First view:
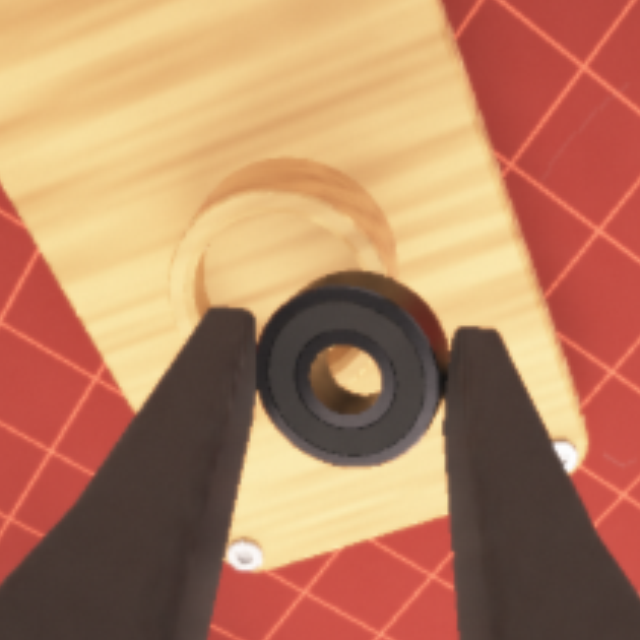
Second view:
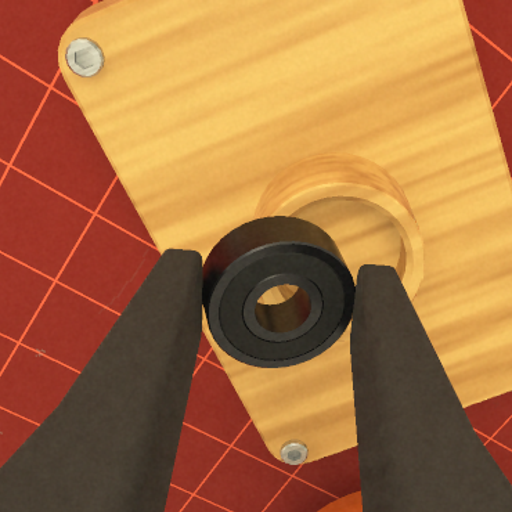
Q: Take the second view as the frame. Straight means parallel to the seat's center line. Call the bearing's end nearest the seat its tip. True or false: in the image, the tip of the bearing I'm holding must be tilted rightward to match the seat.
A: True

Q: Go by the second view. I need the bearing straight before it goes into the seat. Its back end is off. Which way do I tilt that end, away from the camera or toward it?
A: Toward the camera.

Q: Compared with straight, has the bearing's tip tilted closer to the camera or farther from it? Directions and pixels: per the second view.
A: Closer to the camera.

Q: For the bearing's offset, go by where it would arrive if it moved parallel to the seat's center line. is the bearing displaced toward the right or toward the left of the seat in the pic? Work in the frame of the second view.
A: toward the left

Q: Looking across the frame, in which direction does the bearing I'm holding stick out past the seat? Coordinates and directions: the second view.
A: To the left.

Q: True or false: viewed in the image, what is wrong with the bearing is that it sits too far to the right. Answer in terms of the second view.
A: False

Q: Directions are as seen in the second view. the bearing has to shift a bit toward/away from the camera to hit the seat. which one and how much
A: away, 4.6 mm

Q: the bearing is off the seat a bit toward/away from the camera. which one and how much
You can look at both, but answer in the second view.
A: toward, 4.6 mm

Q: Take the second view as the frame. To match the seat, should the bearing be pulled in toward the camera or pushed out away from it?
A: Pushed out
